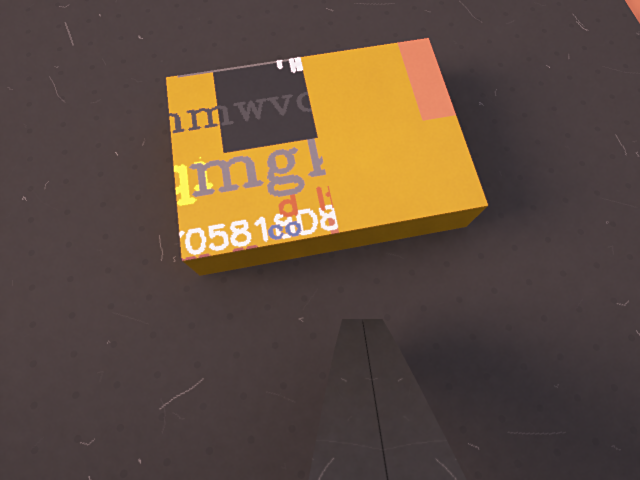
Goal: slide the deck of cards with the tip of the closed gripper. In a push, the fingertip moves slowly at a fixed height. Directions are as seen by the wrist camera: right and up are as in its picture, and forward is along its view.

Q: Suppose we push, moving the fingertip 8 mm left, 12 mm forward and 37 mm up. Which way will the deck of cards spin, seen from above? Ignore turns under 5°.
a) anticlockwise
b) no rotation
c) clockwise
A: b
